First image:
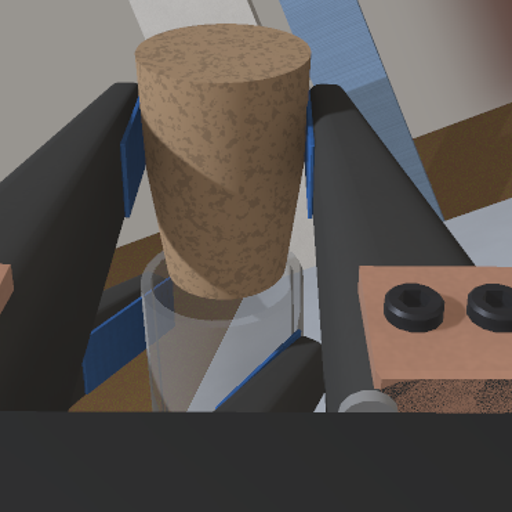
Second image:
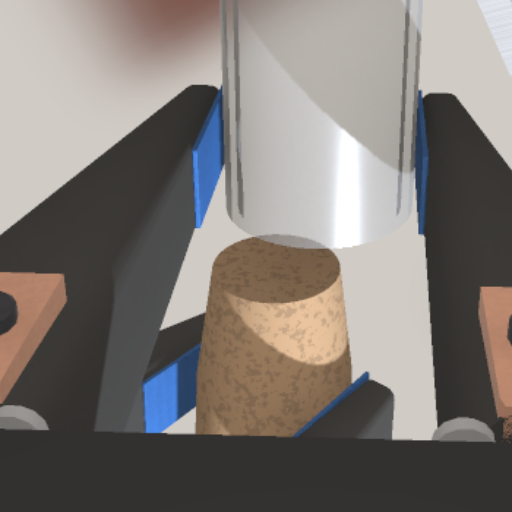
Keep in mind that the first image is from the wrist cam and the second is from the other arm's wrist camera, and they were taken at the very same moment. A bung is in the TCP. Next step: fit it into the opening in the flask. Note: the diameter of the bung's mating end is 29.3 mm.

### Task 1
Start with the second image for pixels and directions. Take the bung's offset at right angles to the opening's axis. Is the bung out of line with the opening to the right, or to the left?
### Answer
left
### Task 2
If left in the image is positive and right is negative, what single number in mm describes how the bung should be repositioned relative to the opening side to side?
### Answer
-7.9 mm
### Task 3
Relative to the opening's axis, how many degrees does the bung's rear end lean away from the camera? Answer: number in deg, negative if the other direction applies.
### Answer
1
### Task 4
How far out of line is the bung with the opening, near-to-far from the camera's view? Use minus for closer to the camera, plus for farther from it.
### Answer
-6.6 mm
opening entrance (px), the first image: (222, 276)
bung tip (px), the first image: (227, 264)
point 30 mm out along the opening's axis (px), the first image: (216, 148)
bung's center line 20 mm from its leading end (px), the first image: (225, 173)
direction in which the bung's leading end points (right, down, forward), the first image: [-0.01, 0.92, 0.38]
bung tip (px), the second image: (276, 266)
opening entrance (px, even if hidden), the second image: (319, 201)
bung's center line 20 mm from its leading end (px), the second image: (275, 357)
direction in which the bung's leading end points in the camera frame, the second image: [0.06, -0.93, -0.36]
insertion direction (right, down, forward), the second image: [0.04, -0.94, -0.35]
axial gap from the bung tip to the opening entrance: 9.7 mm
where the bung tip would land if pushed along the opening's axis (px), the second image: (276, 219)
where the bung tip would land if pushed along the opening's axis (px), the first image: (229, 304)
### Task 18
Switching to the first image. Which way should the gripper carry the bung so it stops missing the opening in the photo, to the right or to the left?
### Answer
It should carry it to the left.
